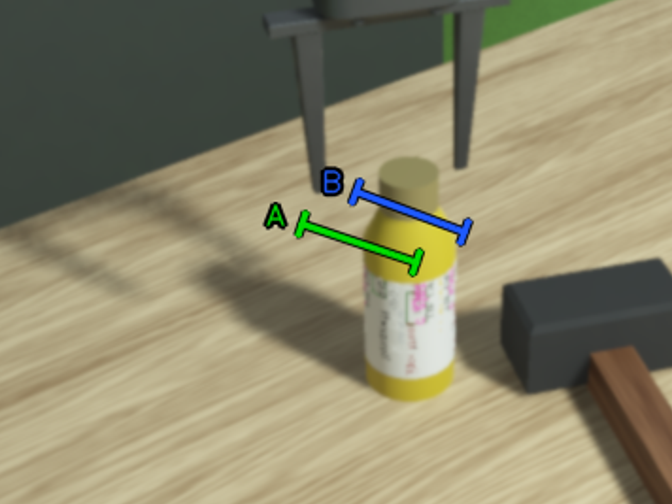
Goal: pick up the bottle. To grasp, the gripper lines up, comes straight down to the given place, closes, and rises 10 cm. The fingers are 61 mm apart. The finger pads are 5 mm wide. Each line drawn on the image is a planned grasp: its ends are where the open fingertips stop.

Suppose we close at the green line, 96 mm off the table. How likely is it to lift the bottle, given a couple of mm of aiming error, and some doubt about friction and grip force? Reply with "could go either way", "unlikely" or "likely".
unlikely
